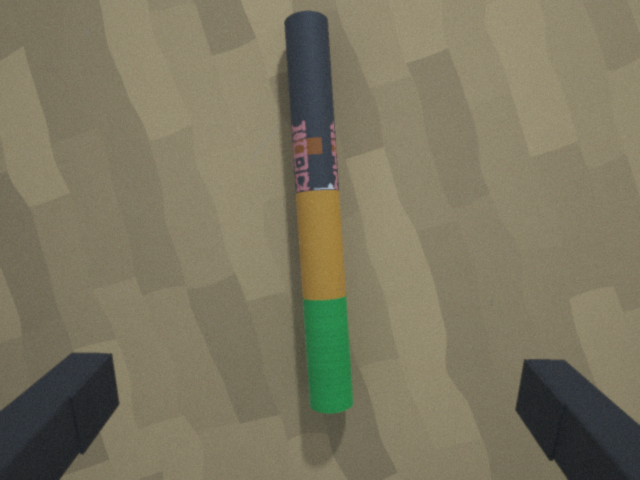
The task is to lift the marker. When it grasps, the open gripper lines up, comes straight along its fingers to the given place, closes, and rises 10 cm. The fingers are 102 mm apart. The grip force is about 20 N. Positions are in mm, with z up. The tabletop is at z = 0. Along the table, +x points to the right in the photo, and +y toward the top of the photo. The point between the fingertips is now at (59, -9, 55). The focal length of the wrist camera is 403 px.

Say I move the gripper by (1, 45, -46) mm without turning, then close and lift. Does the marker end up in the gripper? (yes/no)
yes

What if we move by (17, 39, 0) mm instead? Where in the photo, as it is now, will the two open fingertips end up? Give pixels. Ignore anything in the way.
(183, 225) and (588, 231)
